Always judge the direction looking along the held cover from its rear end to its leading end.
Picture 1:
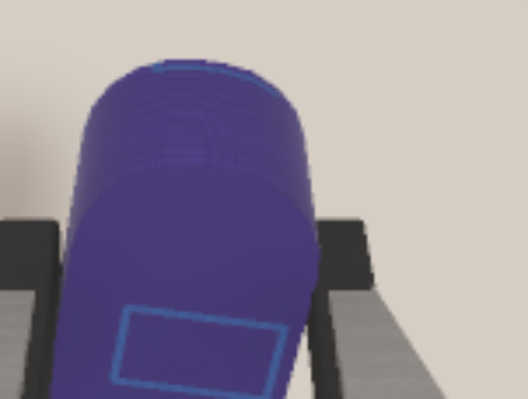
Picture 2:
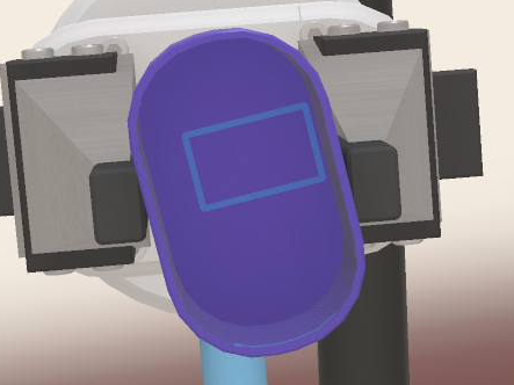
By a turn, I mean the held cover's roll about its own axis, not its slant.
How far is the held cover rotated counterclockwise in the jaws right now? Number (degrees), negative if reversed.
-10

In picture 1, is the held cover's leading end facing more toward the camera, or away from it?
away
